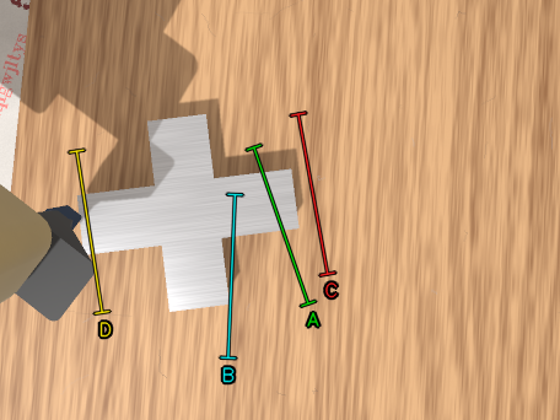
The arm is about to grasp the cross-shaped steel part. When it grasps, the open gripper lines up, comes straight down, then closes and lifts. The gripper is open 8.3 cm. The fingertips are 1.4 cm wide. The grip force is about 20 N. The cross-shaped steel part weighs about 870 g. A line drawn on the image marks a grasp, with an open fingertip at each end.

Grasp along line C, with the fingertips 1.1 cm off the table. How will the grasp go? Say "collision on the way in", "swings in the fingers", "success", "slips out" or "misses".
misses
